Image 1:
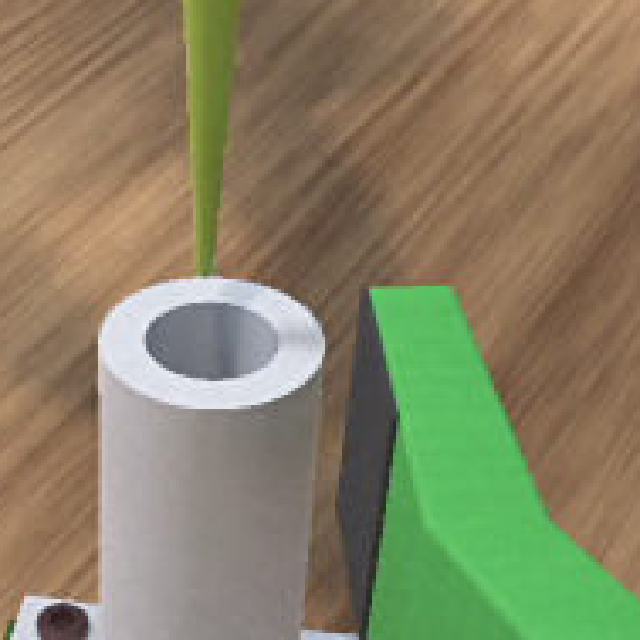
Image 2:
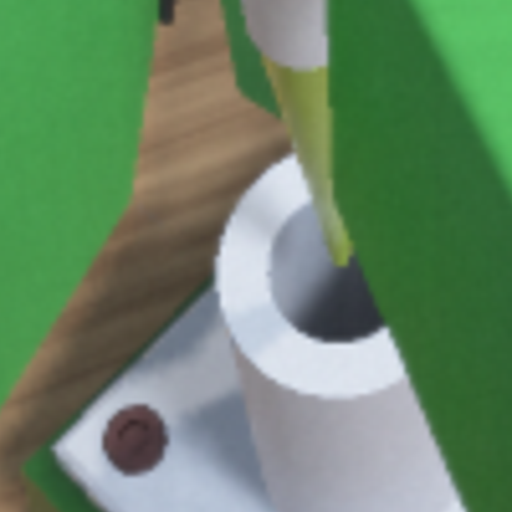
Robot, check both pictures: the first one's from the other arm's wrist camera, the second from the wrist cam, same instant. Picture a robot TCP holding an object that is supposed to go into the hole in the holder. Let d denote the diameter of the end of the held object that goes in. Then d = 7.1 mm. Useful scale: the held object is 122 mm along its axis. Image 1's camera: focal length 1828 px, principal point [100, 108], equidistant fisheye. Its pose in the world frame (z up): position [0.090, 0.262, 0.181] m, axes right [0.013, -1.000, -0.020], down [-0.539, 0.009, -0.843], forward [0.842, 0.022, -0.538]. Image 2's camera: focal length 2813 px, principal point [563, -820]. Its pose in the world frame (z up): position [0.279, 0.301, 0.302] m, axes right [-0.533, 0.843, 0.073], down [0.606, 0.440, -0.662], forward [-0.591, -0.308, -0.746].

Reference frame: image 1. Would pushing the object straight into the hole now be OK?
Yes. It's lined up and straight, so slide it straight in.
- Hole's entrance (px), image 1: [211, 340]
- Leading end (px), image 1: [204, 273]
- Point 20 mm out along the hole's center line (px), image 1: [218, 134]
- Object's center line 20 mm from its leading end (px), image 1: [210, 59]
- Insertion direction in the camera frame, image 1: [0.00, 0.88, 0.47]
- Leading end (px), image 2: [340, 256]
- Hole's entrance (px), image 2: [342, 266]
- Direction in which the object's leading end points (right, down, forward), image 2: [-0.02, 0.62, 0.78]
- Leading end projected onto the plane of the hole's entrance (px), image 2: [343, 282]
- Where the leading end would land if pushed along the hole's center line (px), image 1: [202, 333]
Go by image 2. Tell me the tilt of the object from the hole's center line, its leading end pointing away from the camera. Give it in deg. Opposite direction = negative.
0
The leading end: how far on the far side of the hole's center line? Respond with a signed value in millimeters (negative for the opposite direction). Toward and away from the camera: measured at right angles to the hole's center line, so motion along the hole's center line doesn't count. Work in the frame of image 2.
-1
